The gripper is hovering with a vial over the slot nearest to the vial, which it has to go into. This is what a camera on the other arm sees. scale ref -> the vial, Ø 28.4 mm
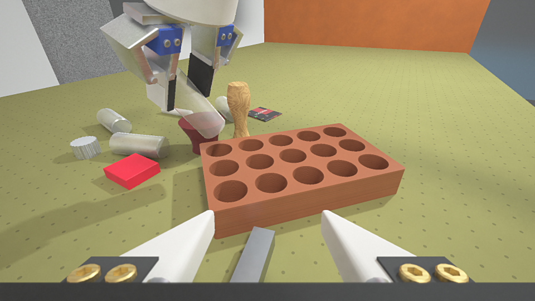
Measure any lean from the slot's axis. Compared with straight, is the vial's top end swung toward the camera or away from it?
The top end is swung toward the camera.

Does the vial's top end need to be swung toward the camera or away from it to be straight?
The top end needs to be swung away from the camera.

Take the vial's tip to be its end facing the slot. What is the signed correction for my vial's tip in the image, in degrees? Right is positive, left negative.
-30°

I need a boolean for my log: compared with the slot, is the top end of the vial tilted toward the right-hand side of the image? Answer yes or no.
no

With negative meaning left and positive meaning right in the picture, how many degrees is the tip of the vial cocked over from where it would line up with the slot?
30°

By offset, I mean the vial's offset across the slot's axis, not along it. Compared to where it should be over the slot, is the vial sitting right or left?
left

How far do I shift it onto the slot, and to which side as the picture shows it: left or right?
1.9 mm to the right
